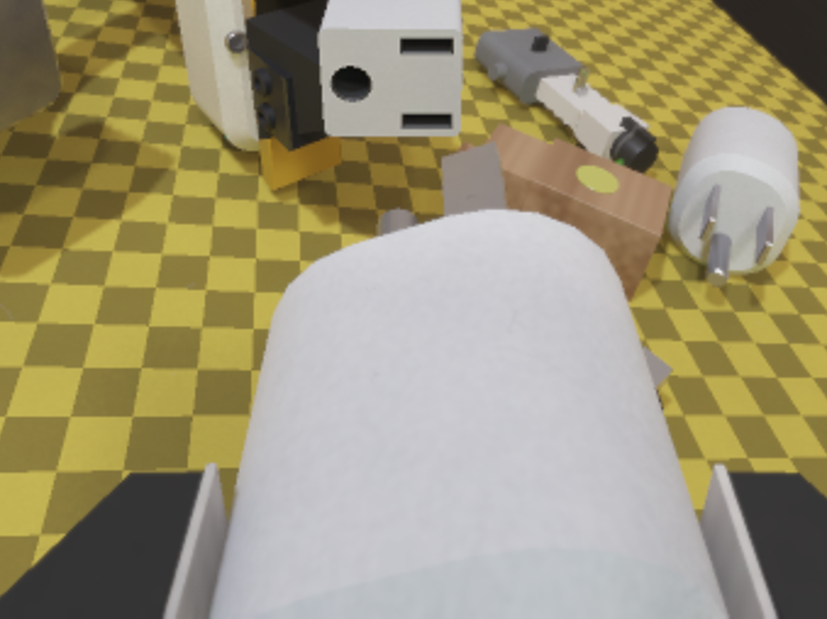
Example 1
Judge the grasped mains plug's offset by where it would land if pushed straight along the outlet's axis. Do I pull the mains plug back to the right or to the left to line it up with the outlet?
left
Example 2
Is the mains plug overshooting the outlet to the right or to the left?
right
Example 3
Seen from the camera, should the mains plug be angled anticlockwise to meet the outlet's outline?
No
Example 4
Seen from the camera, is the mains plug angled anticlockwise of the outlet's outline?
Yes
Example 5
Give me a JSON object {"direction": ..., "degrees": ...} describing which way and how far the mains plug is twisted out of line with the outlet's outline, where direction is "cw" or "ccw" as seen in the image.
{"direction": "ccw", "degrees": 20}
